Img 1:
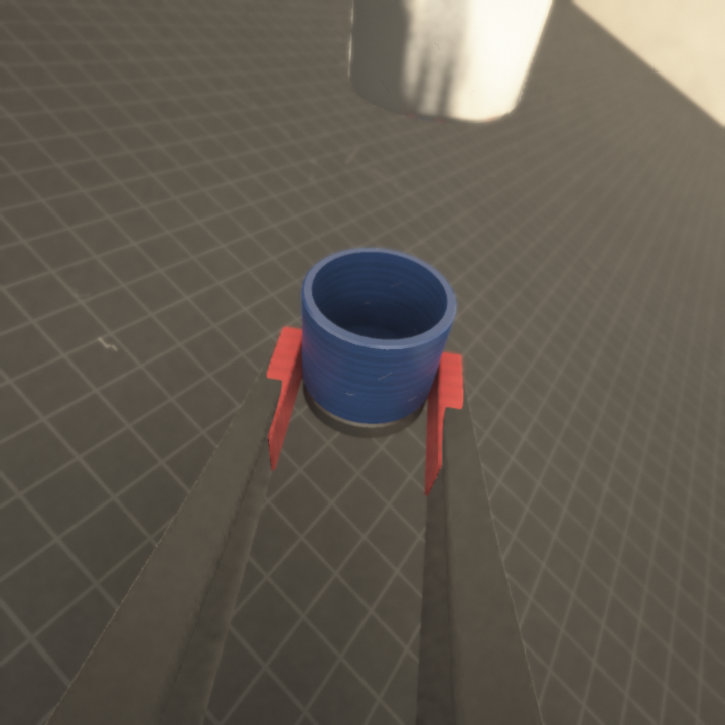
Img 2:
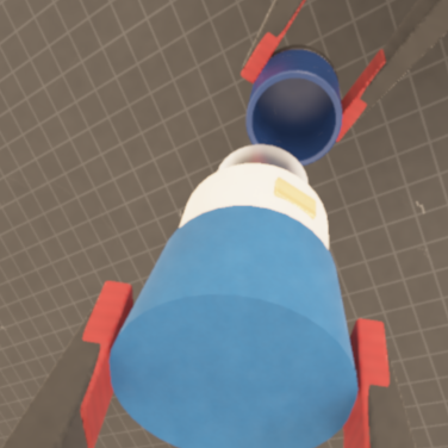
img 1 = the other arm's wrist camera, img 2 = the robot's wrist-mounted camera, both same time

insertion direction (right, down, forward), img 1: [-0.10, 0.66, 0.74]
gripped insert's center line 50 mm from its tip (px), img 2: [241, 319]
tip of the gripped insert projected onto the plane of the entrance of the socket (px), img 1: [399, 264]
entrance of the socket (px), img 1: [380, 291]
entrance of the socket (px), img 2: [293, 122]
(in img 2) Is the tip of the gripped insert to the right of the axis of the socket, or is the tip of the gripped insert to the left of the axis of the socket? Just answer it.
left
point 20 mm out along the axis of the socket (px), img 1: [398, 181]
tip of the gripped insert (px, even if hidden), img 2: [261, 188]
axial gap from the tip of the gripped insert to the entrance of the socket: 29.1 mm
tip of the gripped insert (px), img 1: [432, 92]
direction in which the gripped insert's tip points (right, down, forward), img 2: [0.11, -0.67, 0.73]
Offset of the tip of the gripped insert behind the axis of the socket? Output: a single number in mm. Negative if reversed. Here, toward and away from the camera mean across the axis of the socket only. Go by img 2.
6.3
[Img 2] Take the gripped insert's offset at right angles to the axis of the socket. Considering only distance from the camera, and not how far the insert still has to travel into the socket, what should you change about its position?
Move it closer to the camera
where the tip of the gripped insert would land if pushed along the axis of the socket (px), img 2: [268, 141]
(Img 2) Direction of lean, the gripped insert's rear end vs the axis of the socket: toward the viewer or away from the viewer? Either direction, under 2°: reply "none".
none
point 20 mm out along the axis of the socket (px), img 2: [291, 151]
